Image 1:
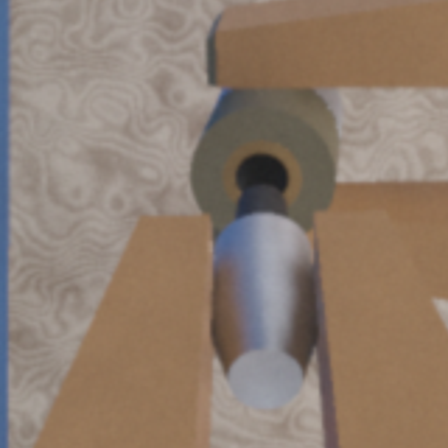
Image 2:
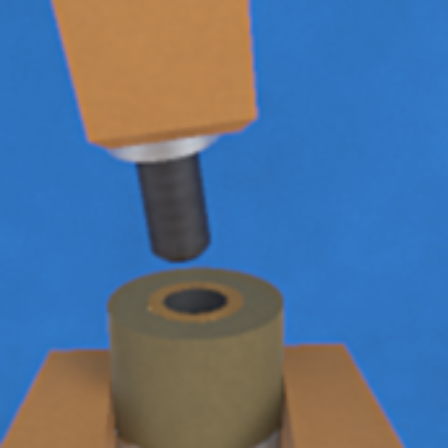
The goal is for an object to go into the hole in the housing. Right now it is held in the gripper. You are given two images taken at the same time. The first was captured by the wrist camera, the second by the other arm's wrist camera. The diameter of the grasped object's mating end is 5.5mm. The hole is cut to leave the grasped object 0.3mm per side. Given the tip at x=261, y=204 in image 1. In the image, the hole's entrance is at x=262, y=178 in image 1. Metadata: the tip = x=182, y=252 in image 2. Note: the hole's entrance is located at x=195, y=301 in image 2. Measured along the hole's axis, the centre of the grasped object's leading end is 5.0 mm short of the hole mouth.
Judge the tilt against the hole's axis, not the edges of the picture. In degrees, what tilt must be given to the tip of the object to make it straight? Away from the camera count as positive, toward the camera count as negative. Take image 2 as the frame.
-6.0°
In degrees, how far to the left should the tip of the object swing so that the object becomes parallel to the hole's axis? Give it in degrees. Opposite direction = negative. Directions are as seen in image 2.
+6.7
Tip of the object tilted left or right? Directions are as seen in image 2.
Right
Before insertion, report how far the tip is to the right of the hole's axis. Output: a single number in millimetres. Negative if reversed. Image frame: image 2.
-1.1
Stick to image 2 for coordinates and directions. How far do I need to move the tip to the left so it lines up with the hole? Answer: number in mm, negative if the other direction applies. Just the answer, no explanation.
-1.1
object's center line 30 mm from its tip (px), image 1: x=265, y=370
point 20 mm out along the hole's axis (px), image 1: x=242, y=251
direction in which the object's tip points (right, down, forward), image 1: [0.05, -0.51, 0.86]
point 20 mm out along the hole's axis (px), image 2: x=190, y=81
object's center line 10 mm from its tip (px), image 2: x=165, y=148
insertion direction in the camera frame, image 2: [0.03, 0.88, 0.47]
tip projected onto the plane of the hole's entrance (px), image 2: x=183, y=303
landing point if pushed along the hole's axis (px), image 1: x=265, y=187
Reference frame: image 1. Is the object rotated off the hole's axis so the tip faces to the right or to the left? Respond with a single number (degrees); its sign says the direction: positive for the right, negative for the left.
-7.5
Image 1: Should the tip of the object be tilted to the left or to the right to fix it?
The tip should be tilted to the right.
